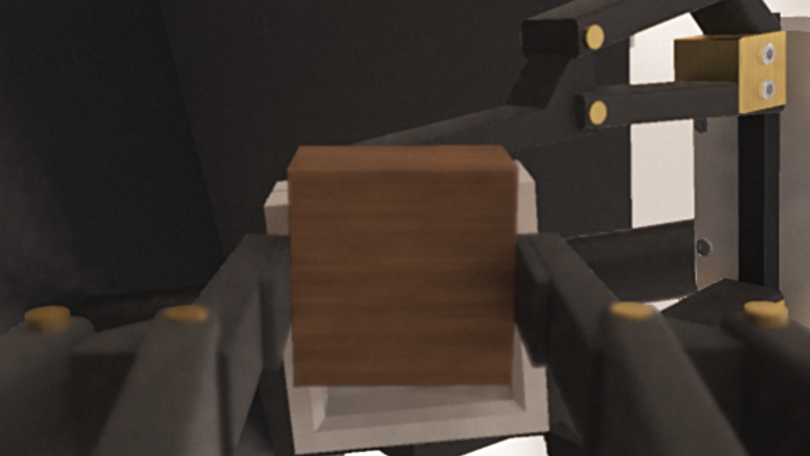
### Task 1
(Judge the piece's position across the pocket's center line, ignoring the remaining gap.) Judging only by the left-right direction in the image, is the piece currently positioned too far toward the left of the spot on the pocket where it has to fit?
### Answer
Yes
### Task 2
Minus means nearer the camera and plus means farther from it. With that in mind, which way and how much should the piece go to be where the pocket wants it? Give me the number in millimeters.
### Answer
+16 mm
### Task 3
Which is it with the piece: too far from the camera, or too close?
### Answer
Too close to the camera, 16 mm.
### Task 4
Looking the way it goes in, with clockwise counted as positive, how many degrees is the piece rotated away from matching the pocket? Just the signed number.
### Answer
+5
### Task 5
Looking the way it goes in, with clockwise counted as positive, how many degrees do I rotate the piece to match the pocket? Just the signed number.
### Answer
-5
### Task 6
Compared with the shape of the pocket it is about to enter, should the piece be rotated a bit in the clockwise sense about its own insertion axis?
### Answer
No
